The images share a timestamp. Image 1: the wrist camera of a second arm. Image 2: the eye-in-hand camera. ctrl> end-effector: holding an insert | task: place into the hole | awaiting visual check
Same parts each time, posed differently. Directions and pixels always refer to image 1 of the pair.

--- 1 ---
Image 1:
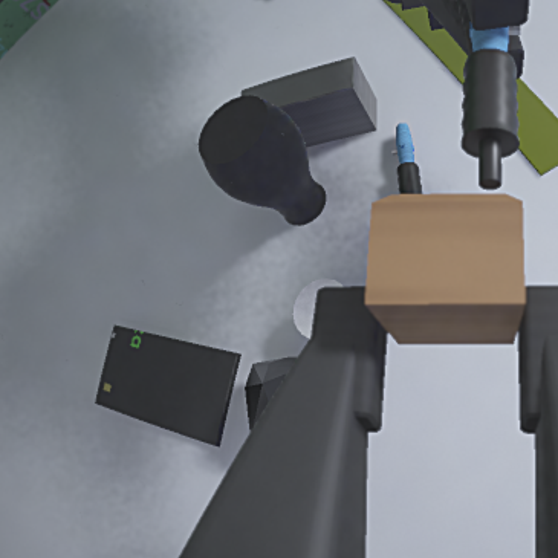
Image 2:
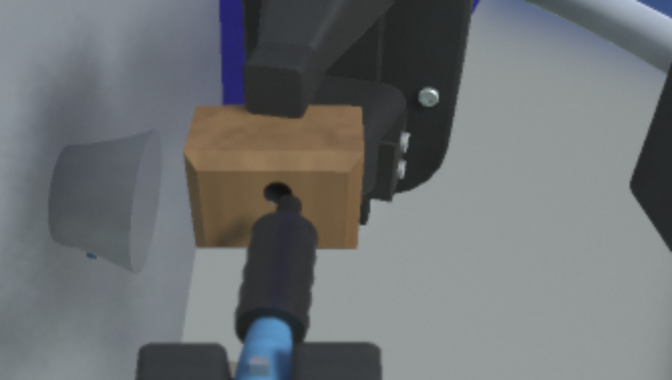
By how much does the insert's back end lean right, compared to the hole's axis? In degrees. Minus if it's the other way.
0

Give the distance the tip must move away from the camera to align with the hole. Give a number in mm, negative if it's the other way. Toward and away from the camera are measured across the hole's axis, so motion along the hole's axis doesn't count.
2.1

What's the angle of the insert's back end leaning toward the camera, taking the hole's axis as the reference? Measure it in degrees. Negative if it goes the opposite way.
-3
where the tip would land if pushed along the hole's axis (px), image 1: [490, 218]

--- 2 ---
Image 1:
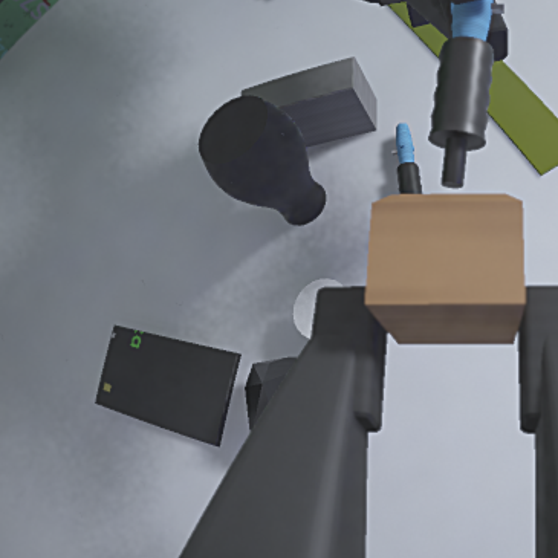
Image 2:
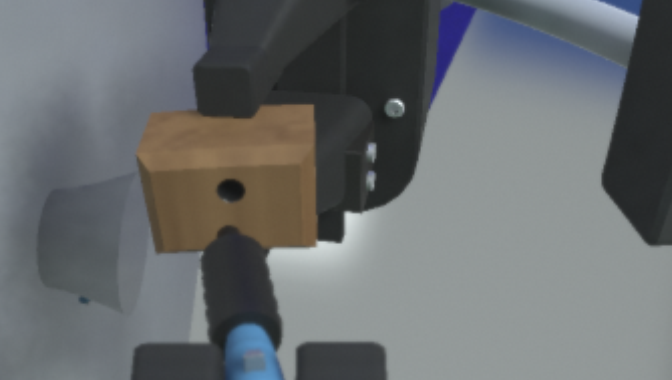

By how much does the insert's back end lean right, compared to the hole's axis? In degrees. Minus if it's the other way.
5

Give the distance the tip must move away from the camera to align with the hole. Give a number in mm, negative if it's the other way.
-0.3

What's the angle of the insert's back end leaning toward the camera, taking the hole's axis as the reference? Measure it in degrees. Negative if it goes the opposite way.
10
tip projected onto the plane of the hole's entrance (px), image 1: [451, 224]

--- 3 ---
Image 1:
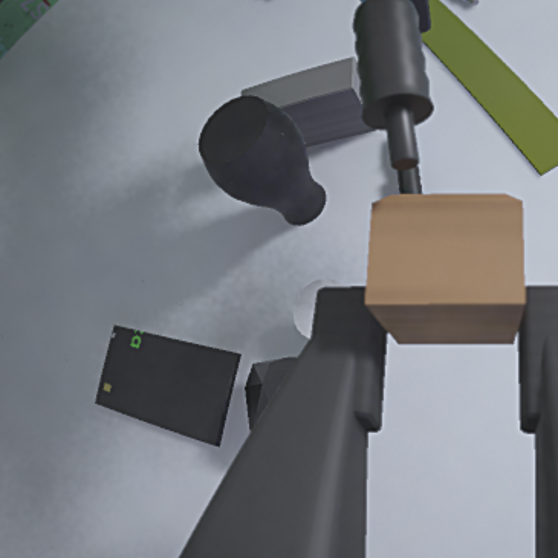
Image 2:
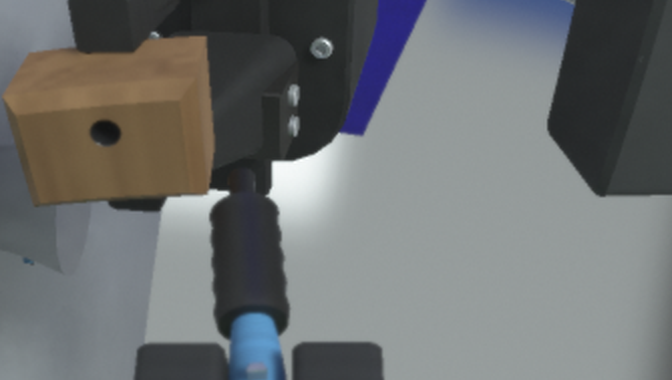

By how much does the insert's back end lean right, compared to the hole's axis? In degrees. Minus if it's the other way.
-10

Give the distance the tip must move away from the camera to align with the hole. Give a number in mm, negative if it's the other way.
17.4

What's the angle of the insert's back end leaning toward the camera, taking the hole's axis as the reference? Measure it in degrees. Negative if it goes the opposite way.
4
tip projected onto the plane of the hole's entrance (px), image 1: [405, 167]

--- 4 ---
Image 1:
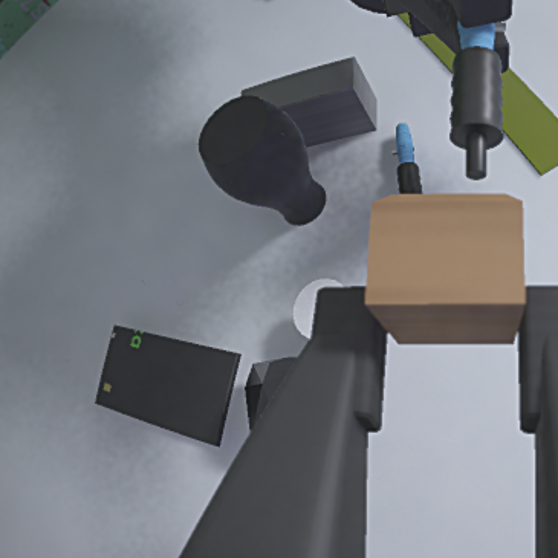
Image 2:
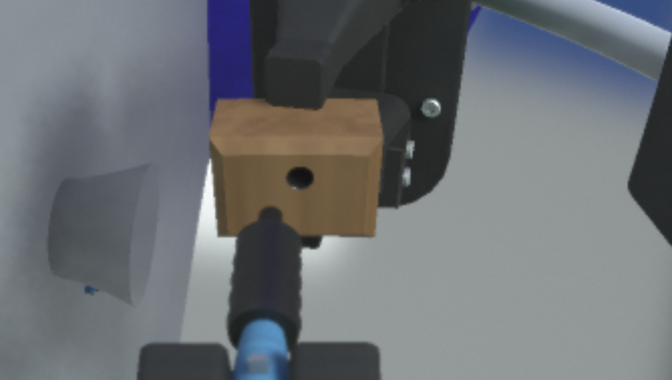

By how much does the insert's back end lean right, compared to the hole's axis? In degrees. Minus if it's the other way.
0

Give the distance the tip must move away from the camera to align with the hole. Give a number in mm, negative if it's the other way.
-4.2

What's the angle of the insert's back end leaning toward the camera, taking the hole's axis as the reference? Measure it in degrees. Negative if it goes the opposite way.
0
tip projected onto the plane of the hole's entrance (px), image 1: [475, 234]

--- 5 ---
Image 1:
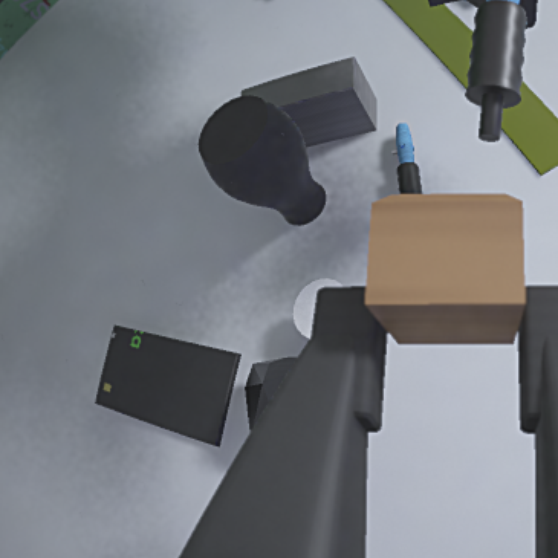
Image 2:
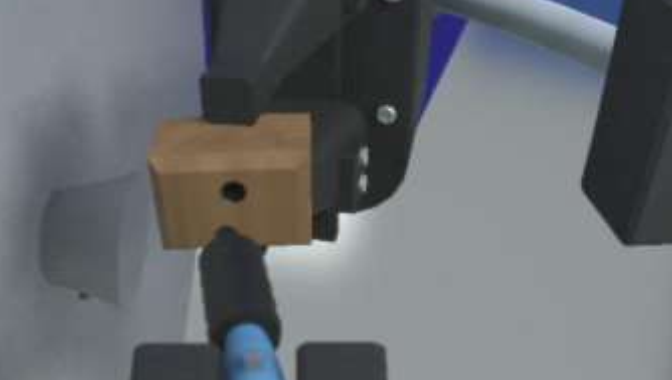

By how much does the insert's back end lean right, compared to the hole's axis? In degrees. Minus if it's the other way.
5

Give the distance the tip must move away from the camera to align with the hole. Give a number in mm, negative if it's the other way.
0.3

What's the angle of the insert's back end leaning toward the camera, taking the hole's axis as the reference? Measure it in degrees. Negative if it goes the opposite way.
11
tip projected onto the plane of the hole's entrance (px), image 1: [489, 223]

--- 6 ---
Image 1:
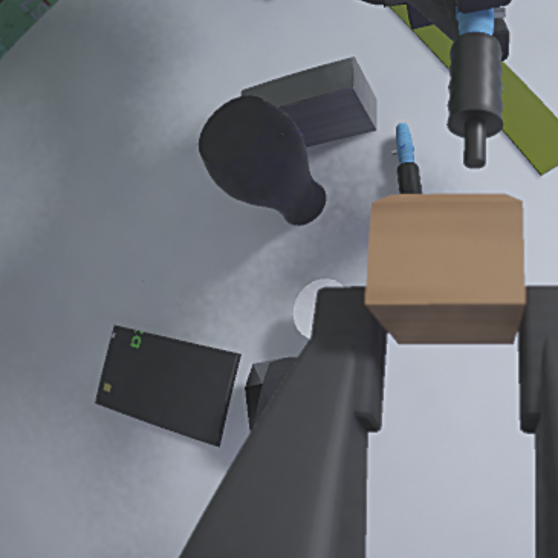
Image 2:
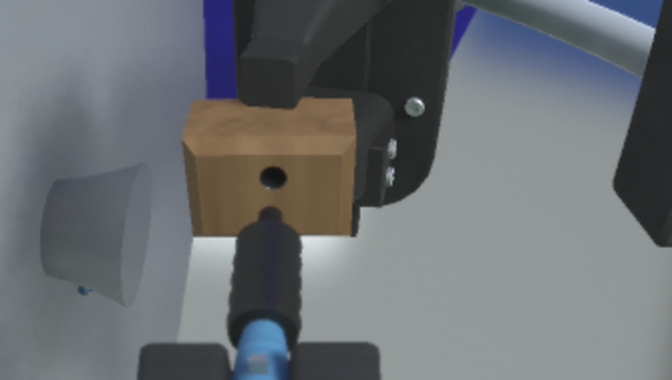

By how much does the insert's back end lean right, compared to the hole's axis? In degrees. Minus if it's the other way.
0

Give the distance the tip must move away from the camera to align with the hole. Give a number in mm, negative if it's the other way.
0.0

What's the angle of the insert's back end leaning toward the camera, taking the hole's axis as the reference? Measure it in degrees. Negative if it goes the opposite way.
0
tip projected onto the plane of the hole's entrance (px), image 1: [474, 224]
